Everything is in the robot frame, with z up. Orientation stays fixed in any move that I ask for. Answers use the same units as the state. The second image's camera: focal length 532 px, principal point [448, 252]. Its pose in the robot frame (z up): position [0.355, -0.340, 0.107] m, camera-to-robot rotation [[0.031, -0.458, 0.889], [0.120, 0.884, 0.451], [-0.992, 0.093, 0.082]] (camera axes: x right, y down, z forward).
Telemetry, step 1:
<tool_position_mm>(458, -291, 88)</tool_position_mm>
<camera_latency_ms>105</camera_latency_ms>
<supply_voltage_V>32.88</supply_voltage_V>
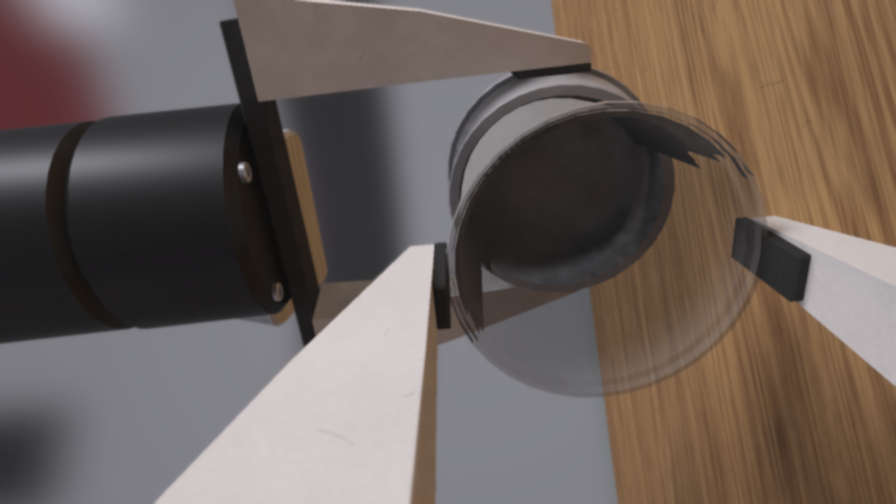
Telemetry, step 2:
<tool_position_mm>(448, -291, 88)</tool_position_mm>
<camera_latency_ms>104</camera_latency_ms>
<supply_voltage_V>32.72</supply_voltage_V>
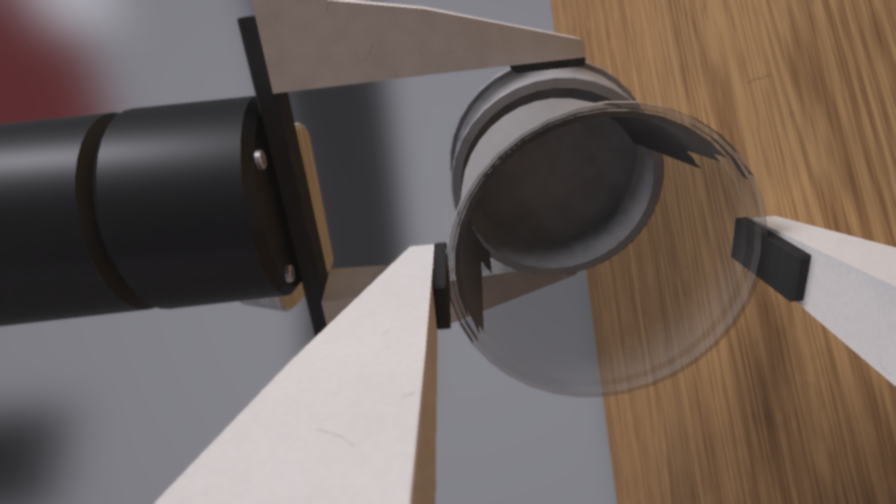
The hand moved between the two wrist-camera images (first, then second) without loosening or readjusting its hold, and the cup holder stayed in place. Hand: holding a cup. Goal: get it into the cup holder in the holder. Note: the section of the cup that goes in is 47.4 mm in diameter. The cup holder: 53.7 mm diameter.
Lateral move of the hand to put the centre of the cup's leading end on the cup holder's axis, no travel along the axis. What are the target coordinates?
(448, -288, 86)

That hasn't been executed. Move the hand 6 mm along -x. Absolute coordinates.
(442, -291, 88)

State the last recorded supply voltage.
32.72 V
